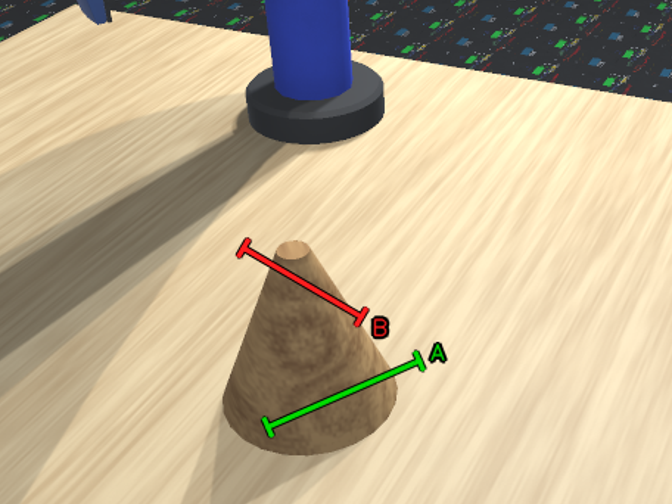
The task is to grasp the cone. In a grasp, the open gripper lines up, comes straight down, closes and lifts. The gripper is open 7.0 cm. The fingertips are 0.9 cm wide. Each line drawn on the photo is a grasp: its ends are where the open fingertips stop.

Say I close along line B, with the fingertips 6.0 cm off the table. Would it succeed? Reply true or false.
true
